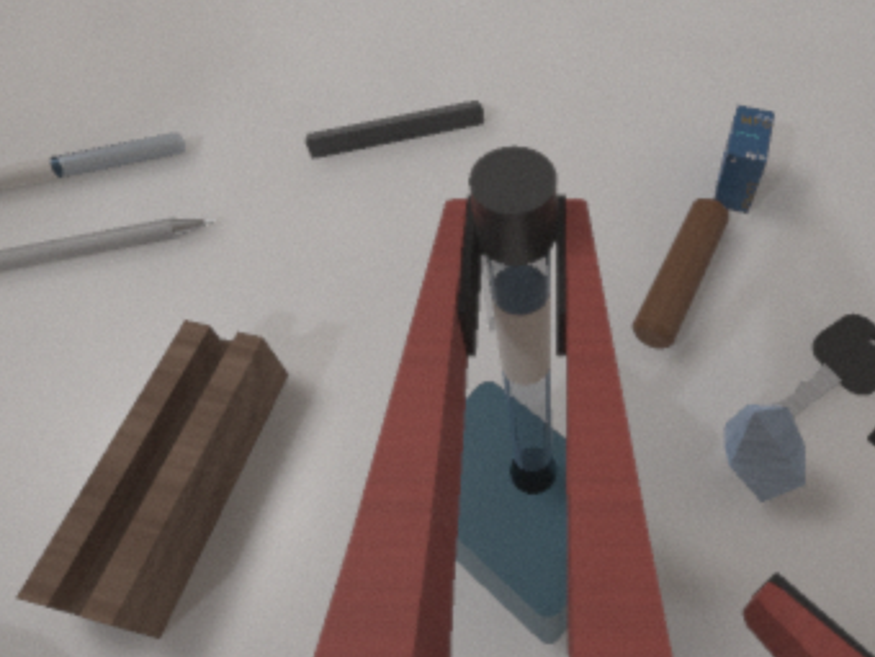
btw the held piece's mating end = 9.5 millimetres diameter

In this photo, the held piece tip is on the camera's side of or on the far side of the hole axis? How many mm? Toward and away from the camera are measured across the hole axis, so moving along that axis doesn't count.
Far side, 1 mm
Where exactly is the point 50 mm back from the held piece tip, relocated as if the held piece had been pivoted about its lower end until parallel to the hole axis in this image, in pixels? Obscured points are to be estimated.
[526, 365]
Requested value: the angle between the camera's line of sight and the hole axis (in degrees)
18°
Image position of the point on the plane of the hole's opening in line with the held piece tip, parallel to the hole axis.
[533, 467]
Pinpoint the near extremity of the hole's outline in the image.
[535, 494]
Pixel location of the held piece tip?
[532, 453]
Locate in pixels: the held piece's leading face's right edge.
[549, 452]
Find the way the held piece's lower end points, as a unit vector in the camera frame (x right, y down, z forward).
[0.00, 0.58, 0.82]
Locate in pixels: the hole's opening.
[533, 470]
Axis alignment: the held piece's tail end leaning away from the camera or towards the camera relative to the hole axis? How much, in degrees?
0°
